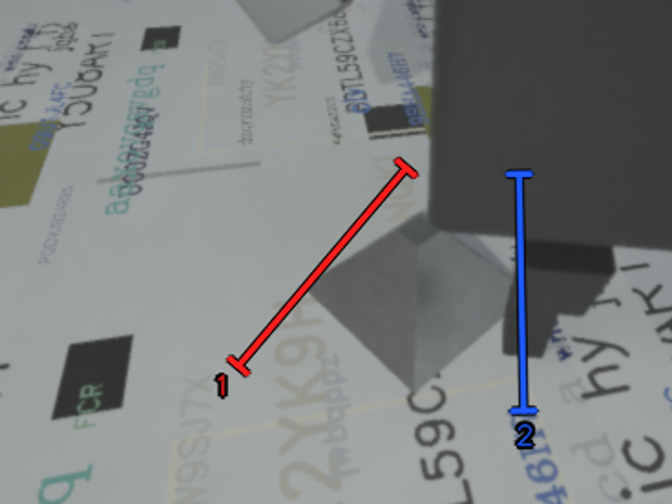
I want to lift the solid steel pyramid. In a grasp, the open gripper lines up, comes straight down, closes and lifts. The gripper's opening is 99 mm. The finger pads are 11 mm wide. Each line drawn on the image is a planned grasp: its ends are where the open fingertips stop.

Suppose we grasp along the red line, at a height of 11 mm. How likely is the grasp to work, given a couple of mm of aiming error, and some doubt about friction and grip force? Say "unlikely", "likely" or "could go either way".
unlikely
